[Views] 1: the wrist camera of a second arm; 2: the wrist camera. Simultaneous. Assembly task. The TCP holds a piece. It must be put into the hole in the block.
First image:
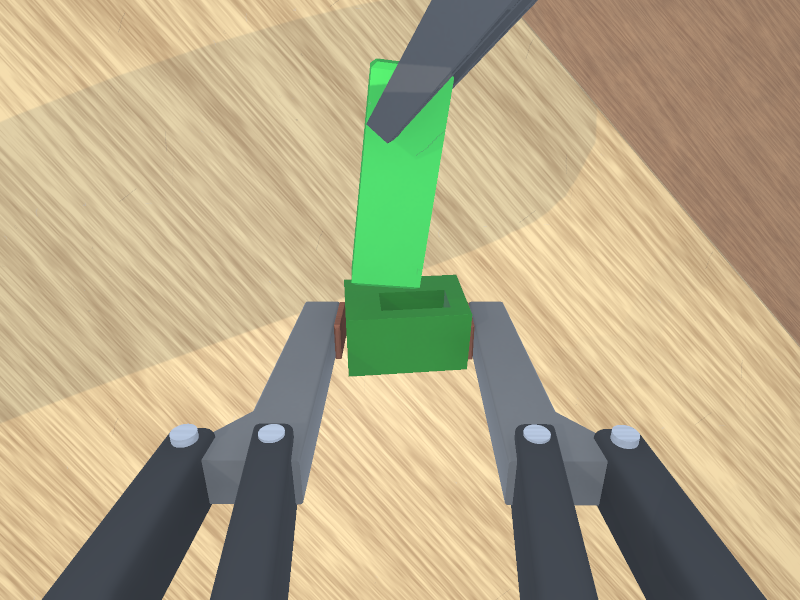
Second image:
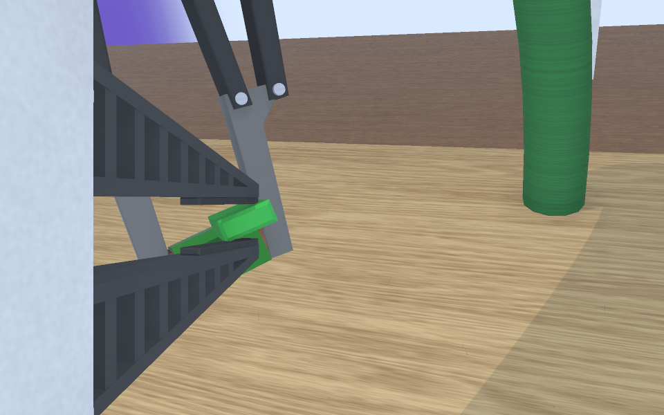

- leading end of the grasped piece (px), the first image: [384, 282]
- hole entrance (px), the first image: [413, 300]
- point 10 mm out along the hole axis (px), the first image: [415, 264]
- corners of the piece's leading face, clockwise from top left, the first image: [355, 275], [412, 279], [414, 289], [355, 284]
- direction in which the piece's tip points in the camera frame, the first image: [-0.12, 0.86, 0.50]
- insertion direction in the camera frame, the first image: [-0.01, 0.85, 0.53]
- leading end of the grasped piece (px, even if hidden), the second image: [231, 216]
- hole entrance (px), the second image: [215, 250]
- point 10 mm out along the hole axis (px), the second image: [220, 251]
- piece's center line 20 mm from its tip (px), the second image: [237, 218]
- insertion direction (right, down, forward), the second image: [-0.35, 0.07, 0.93]
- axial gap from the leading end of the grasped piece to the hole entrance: 10.9 mm
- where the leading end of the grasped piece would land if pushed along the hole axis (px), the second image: [225, 217]
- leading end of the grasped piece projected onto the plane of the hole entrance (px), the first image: [384, 322]
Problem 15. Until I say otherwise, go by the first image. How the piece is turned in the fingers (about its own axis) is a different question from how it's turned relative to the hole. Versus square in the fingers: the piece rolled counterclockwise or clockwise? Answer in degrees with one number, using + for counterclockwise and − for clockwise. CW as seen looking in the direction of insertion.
23
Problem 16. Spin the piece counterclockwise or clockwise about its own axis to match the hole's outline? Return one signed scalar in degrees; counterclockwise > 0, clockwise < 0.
2
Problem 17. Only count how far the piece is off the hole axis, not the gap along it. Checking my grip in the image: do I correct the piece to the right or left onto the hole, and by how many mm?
Right, 7.0 mm
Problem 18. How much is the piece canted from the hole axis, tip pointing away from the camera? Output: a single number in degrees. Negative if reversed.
-2
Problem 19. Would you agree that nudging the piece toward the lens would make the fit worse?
Yes
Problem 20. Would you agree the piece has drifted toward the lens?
Yes
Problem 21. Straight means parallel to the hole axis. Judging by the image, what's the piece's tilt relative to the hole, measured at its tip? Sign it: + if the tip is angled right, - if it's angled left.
-6°
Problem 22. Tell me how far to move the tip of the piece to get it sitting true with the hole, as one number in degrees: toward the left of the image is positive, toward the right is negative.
-6°
